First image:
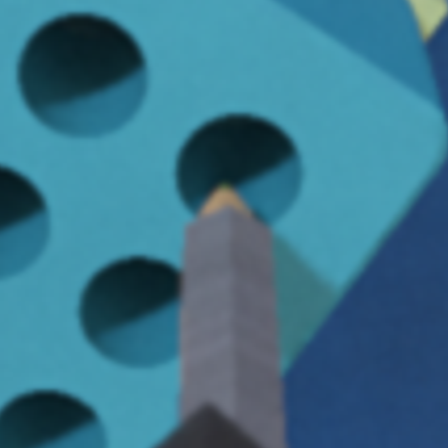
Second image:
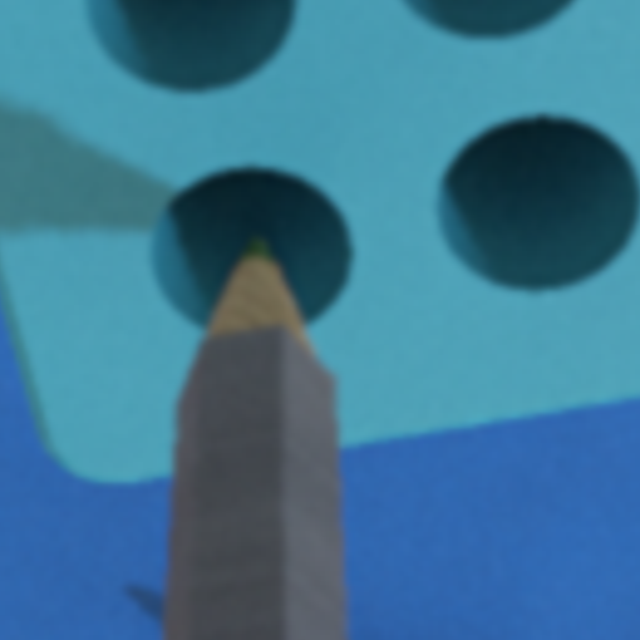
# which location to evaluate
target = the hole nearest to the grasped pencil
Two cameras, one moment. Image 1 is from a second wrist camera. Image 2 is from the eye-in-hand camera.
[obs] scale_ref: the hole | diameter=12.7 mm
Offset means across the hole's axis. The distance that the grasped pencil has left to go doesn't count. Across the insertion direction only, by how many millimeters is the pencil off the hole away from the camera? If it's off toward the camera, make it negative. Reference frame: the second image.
-1.6 mm

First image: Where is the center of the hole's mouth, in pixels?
(238, 174)

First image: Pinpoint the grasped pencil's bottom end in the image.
(225, 188)

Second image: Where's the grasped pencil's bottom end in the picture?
(256, 244)

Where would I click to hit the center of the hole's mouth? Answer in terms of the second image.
(251, 254)

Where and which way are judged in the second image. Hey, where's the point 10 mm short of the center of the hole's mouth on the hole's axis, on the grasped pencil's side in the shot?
(251, 347)

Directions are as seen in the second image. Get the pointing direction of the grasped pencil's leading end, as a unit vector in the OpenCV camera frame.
[0.01, -0.38, 0.93]

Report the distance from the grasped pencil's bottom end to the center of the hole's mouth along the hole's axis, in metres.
0.0014

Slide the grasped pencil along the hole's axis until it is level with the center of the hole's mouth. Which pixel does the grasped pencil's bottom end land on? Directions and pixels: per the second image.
(256, 232)

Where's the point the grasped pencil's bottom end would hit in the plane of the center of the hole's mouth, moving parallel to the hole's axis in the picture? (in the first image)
(225, 183)
